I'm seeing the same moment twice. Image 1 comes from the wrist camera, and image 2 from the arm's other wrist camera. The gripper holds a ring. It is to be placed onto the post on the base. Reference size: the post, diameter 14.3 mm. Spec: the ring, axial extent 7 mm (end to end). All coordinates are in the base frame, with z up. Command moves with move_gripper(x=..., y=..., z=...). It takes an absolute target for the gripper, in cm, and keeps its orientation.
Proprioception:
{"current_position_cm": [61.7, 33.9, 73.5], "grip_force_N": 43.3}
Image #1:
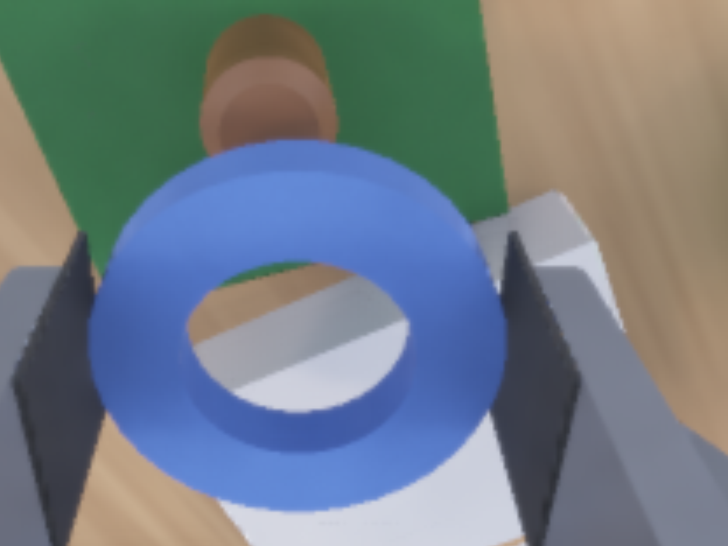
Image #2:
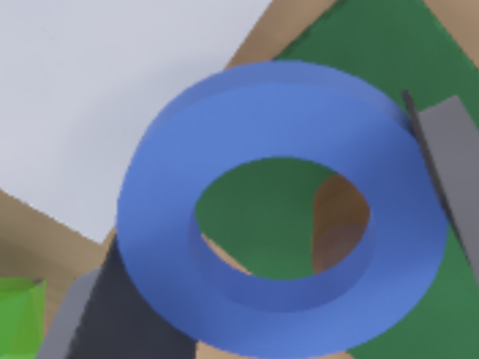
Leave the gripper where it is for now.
move_gripper(x=61.7, y=33.9, z=73.5)
